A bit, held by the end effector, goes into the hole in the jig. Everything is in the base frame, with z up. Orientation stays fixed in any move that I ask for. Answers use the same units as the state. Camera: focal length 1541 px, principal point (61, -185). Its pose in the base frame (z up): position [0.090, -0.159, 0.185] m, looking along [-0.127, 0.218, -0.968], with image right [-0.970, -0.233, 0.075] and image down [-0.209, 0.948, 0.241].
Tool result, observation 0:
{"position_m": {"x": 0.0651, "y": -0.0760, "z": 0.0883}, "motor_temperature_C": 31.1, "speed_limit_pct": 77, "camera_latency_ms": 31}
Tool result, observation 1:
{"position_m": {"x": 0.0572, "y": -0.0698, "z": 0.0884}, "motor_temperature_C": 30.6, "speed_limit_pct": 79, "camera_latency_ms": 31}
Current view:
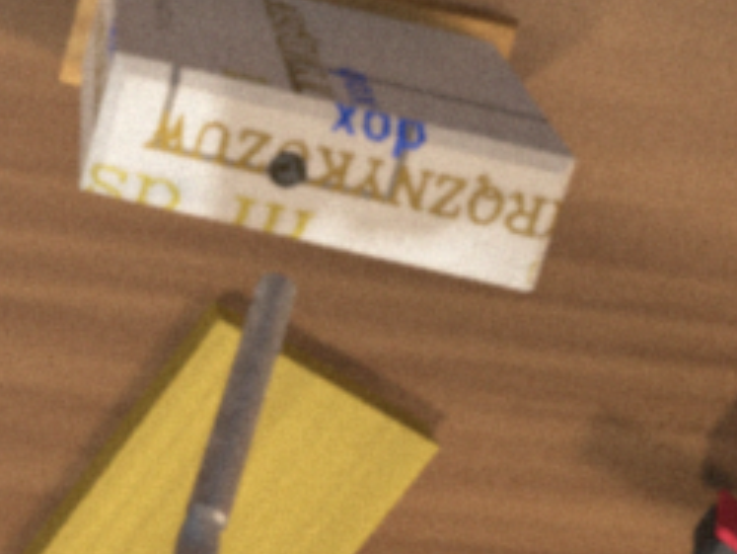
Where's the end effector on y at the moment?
-0.0698
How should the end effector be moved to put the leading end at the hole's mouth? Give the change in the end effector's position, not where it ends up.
{"x": -0.0020, "y": -0.0065, "z": -0.0124}
